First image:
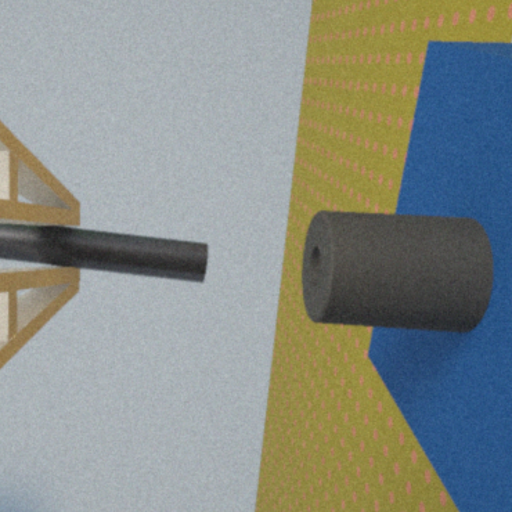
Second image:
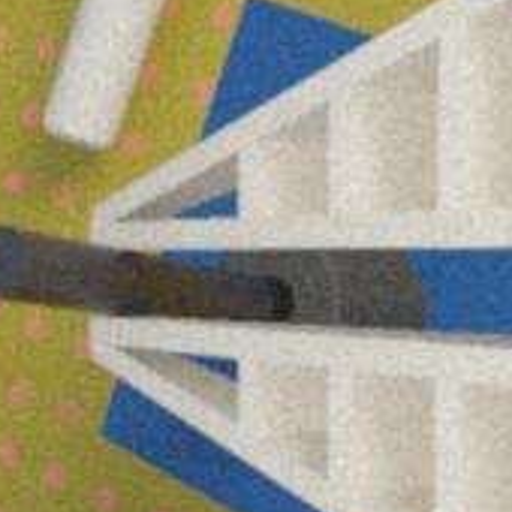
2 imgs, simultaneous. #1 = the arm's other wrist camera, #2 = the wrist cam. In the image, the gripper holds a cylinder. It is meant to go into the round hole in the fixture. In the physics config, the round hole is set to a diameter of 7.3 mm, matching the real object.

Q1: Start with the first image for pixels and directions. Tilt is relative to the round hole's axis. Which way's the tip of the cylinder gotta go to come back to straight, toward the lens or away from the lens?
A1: Toward
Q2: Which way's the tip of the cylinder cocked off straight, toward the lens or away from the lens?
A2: Away
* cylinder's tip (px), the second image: [247, 304]
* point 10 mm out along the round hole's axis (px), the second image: [227, 301]
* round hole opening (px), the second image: [270, 303]
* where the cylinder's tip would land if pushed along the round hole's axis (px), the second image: [334, 308]
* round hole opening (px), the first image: [315, 266]
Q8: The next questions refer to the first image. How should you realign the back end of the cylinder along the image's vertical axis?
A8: Tilt it down
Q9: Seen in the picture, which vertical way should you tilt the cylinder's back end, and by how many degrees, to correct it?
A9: Down, 3°
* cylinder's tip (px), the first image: [204, 263]
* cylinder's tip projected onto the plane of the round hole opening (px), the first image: [329, 270]
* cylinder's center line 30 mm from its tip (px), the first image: [26, 242]
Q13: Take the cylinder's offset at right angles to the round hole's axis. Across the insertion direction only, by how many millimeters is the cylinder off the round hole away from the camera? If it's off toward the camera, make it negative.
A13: -9.4 mm
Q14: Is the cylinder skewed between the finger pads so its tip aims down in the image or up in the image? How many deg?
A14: down, 6°
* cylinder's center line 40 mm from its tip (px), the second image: [25, 266]
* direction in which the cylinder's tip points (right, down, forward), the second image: [0.55, 0.08, 0.83]
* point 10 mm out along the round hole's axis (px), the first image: [257, 263]
